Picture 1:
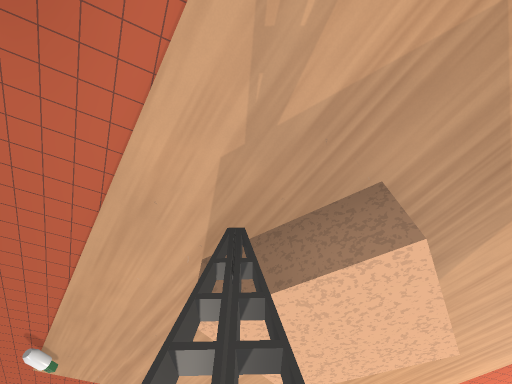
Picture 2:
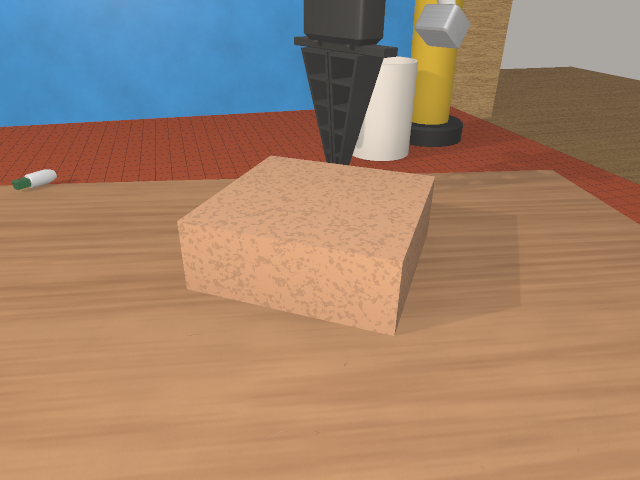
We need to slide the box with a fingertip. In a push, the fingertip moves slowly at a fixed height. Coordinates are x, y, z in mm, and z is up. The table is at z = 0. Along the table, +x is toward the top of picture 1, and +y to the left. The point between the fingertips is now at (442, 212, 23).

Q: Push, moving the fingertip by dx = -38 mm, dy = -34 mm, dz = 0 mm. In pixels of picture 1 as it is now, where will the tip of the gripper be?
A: (292, 276)

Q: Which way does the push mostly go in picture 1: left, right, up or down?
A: right

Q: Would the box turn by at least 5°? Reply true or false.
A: false

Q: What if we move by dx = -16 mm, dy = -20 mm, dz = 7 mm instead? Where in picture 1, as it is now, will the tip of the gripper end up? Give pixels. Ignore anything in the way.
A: (273, 261)
